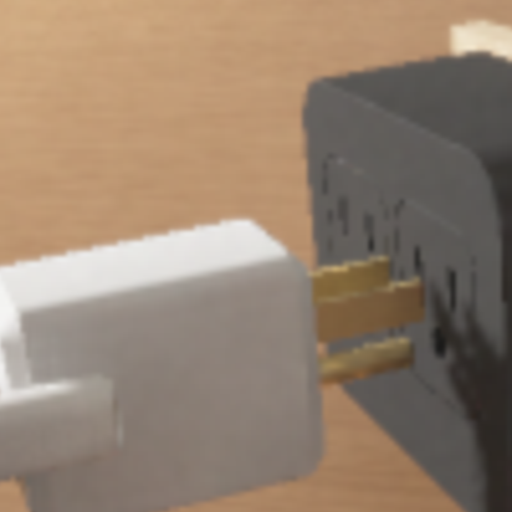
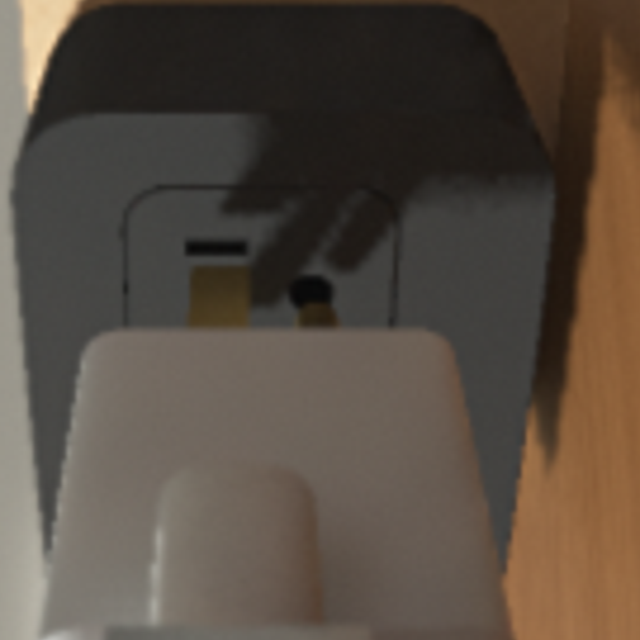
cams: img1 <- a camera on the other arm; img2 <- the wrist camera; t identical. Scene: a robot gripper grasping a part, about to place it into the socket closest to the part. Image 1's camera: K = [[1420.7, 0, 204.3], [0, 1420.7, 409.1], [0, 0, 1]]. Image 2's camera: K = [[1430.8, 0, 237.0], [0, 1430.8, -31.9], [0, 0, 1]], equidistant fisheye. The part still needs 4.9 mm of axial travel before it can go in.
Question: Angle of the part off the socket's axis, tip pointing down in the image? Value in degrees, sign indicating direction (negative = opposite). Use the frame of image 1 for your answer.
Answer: 0
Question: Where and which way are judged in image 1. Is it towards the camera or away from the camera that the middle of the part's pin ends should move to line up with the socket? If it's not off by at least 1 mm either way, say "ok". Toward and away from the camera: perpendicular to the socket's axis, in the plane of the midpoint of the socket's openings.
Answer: ok
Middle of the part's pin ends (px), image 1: (408, 317)
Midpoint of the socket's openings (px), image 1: (436, 309)
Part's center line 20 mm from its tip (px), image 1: (289, 343)
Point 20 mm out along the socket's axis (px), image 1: (318, 335)
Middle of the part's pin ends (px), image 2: (265, 317)
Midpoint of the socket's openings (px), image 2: (261, 294)
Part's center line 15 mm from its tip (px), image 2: (267, 396)
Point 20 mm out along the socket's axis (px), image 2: (263, 397)
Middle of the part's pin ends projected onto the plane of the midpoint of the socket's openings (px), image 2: (264, 294)
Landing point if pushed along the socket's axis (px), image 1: (436, 311)
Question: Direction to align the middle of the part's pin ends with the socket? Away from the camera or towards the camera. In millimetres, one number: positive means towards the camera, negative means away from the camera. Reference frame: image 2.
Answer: 0
